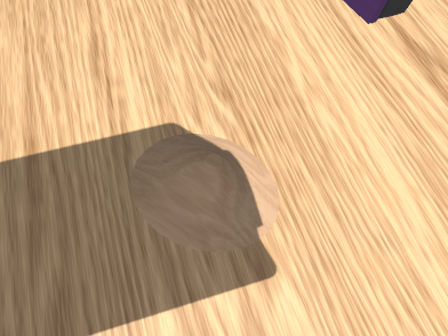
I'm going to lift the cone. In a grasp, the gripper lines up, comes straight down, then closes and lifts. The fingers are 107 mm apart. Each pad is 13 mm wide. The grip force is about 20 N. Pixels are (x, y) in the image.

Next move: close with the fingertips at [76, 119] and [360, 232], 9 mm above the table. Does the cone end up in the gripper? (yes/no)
no
